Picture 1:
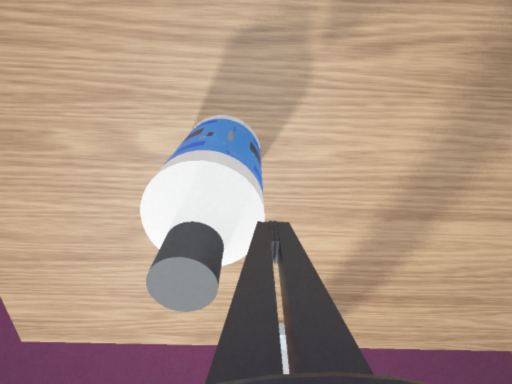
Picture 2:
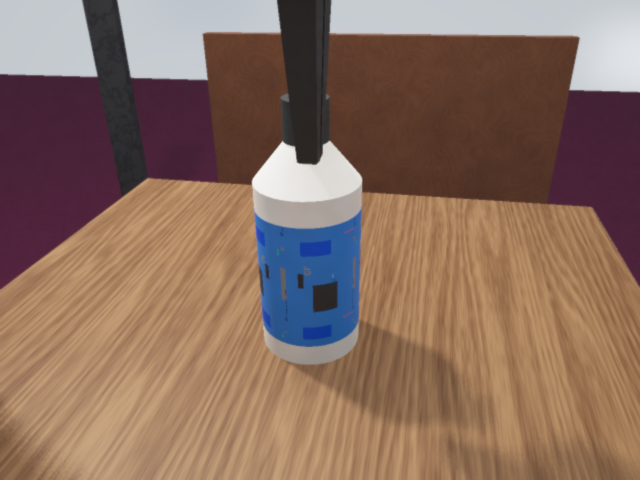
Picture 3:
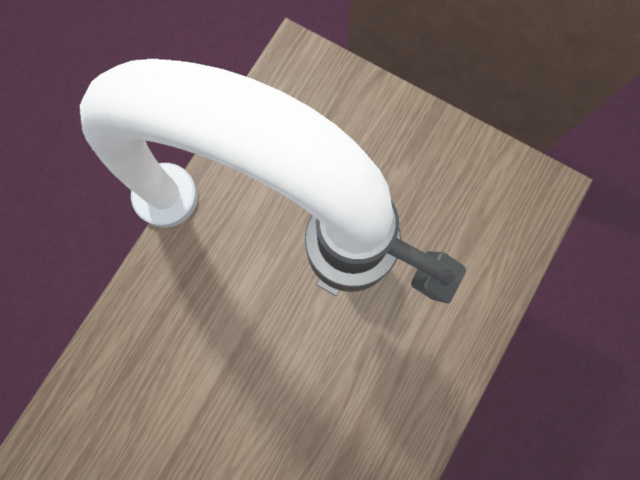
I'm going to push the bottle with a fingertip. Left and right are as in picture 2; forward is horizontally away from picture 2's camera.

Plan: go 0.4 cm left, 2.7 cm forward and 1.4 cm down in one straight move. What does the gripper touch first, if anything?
The bottle
